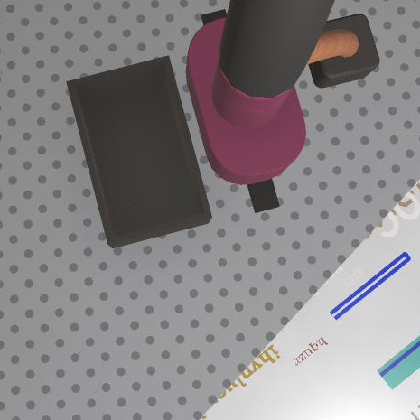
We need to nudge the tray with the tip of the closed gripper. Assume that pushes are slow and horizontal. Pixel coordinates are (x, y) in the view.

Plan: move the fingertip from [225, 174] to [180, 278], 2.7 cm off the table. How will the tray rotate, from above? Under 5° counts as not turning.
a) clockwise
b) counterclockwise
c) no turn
a
